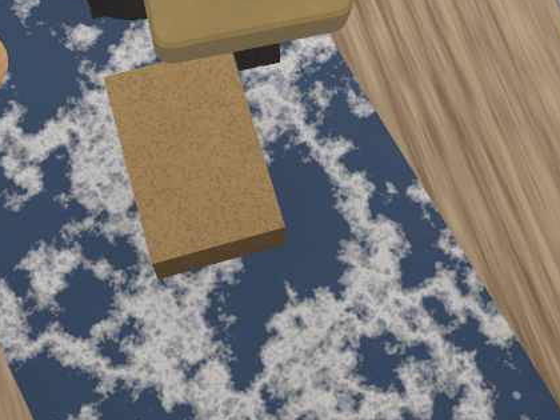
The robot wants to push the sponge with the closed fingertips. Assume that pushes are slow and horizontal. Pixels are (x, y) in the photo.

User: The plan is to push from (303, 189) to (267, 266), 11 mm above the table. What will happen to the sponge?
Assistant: It slides, and turns clockwise by about 20° (seen from above).
